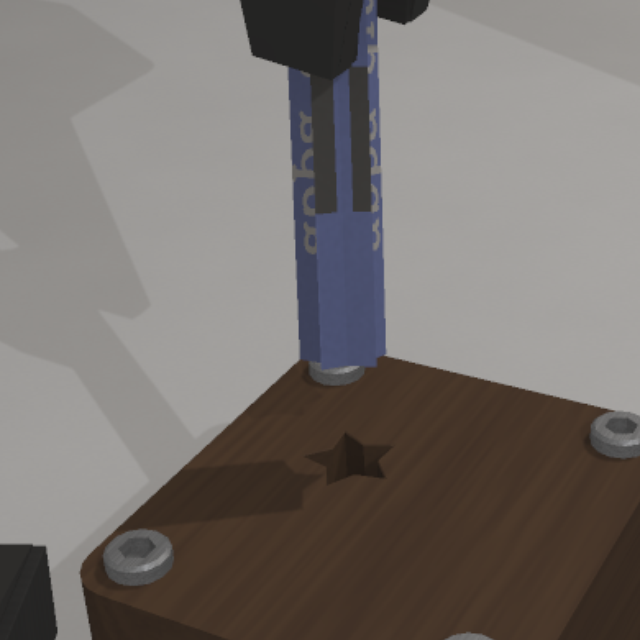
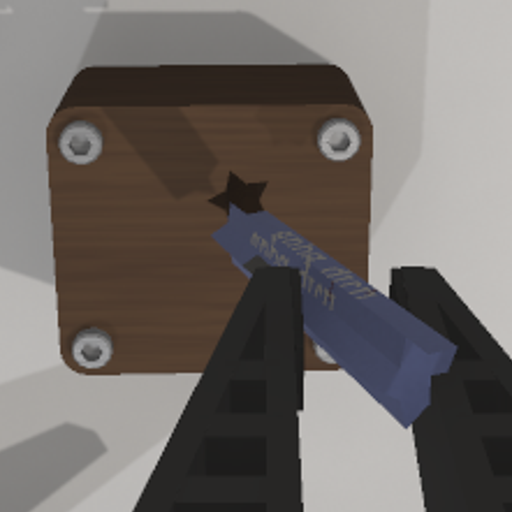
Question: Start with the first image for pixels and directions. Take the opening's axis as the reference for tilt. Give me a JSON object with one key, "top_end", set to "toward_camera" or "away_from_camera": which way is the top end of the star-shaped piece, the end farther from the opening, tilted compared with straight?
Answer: {"top_end": "away_from_camera"}
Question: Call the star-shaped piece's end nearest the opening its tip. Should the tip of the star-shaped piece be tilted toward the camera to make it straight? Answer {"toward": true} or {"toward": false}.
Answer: {"toward": false}
